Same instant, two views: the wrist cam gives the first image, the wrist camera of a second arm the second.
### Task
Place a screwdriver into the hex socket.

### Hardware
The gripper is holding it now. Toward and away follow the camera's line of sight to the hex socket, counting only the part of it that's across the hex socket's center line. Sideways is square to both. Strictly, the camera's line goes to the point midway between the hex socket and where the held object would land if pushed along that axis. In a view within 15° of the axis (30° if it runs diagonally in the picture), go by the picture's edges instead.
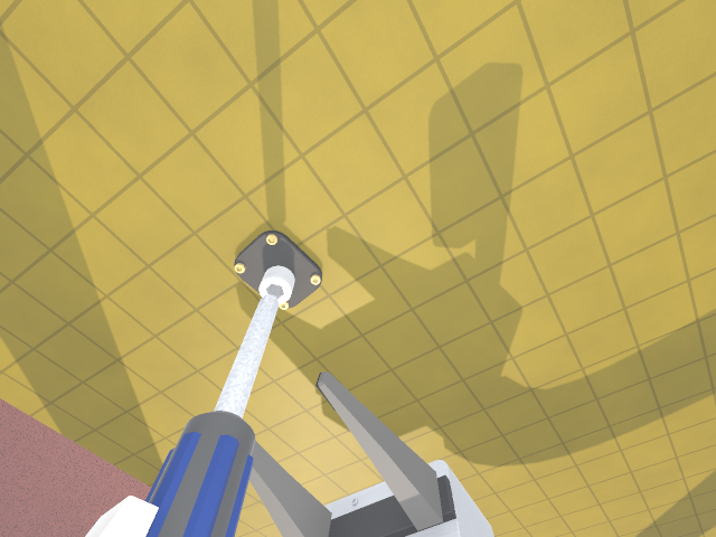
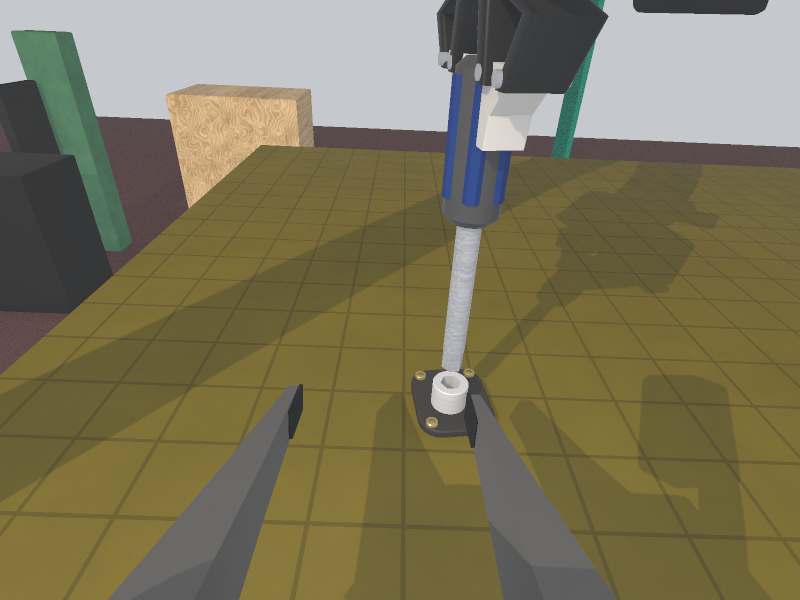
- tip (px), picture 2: x=451, y=366
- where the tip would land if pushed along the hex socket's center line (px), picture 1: x=273, y=291
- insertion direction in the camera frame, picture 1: [-0.01, -0.48, 0.87]
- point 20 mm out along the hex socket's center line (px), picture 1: x=266, y=314
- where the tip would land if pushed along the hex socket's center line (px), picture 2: x=449, y=381
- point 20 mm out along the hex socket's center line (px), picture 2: x=455, y=348
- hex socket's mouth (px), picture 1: x=275, y=291
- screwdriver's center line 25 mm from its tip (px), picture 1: x=258, y=333
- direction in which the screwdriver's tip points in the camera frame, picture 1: [-0.01, -0.48, 0.87]
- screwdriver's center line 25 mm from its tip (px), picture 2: x=457, y=321
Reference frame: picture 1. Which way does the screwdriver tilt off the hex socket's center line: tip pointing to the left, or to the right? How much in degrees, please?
0 degrees
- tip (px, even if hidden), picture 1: x=270, y=301
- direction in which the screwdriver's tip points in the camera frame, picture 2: [-0.04, 0.85, 0.52]
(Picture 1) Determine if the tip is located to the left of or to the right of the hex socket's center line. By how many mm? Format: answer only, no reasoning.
left, 0.6 mm
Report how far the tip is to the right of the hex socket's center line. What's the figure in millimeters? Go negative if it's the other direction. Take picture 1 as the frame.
-0.6
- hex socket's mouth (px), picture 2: x=450, y=382
